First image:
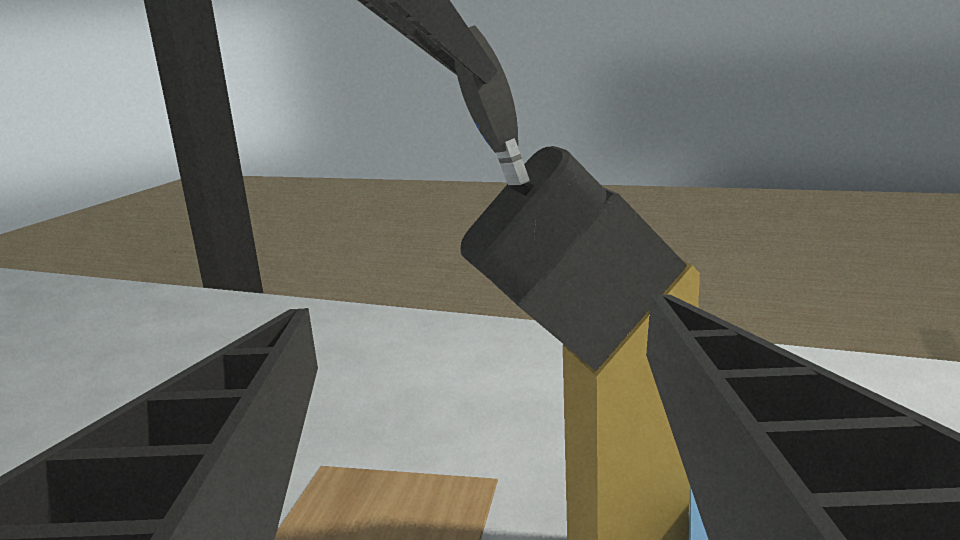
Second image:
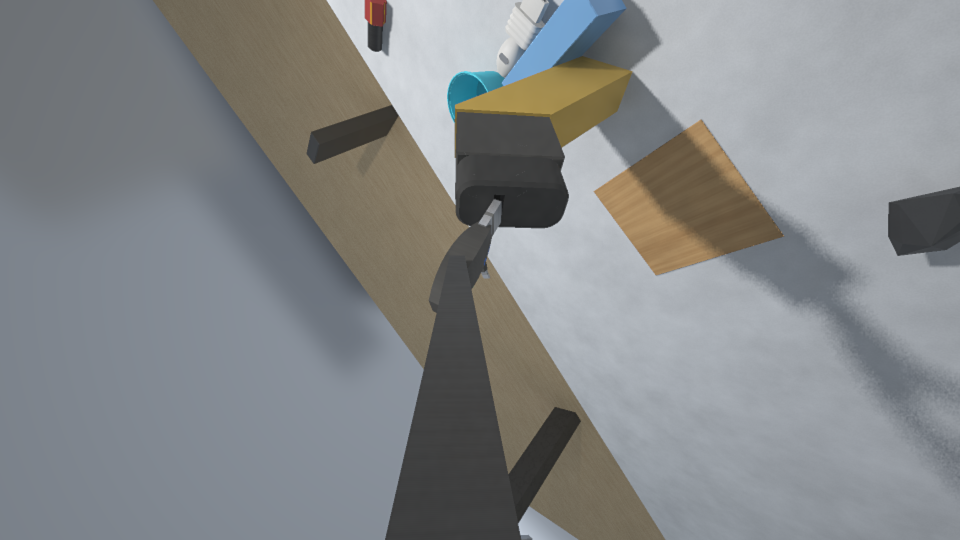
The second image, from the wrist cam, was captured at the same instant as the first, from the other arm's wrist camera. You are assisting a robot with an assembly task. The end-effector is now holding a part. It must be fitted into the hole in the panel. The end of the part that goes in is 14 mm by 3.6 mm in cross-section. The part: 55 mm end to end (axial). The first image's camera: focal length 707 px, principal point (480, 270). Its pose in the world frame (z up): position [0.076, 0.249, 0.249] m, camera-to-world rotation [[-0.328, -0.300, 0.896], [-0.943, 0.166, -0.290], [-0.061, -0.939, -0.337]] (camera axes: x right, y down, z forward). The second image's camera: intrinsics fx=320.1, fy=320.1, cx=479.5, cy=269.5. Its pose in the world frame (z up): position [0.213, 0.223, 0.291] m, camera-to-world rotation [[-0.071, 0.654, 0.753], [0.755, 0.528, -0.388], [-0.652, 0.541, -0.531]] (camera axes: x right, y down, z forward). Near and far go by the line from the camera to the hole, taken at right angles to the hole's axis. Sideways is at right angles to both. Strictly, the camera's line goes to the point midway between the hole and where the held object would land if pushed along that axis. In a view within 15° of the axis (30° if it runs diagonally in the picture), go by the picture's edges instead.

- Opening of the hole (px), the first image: (521, 186)
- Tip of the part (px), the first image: (518, 183)
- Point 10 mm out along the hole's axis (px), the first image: (502, 168)
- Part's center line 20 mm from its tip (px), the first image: (499, 129)
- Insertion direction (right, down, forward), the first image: [0.68, 0.58, 0.44]
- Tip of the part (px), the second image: (497, 210)
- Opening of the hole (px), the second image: (497, 208)
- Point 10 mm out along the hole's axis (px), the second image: (499, 222)
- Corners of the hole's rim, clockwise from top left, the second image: (494, 194), (504, 195), (500, 221), (490, 220)
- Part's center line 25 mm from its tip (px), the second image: (472, 250)
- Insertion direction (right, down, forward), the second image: [-0.03, -0.76, 0.65]
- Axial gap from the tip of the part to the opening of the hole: 2.0 mm
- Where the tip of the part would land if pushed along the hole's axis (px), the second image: (497, 207)
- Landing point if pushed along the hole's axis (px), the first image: (522, 186)
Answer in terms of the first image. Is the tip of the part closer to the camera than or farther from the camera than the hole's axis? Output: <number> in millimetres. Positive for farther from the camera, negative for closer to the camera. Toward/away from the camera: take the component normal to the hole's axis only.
-0.3
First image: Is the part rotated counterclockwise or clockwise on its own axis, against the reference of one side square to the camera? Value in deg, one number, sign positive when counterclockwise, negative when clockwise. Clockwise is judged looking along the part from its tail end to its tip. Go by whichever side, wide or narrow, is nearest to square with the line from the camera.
+19
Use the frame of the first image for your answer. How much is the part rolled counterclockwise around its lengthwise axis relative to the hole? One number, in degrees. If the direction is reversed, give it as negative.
+4
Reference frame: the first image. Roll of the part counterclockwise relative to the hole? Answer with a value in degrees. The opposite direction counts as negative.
+4
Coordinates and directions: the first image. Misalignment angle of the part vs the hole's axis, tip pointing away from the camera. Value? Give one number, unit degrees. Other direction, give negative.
-16
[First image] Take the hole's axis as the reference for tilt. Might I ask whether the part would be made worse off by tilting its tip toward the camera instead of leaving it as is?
Yes
